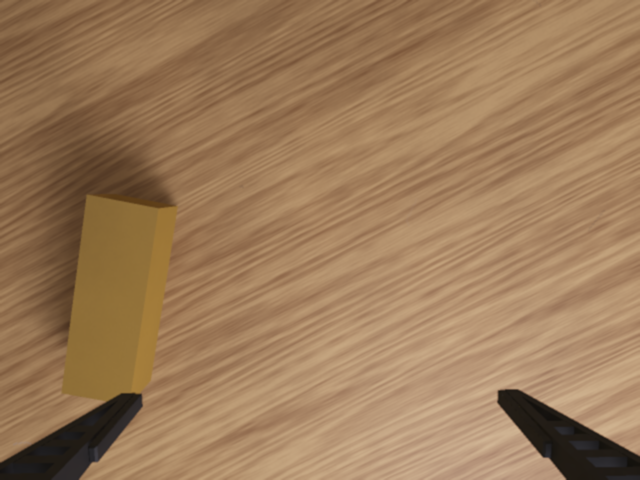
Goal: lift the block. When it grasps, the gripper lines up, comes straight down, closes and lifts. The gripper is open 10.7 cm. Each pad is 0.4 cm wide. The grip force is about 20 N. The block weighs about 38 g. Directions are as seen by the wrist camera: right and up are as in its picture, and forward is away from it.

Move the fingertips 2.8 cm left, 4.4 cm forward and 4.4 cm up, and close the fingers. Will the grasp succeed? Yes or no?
No

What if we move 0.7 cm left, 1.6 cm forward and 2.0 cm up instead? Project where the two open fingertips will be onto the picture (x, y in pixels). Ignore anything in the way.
(140, 324) and (455, 321)

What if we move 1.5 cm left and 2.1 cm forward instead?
(125, 377) and (429, 374)

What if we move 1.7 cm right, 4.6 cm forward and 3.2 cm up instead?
(230, 278) and (490, 275)
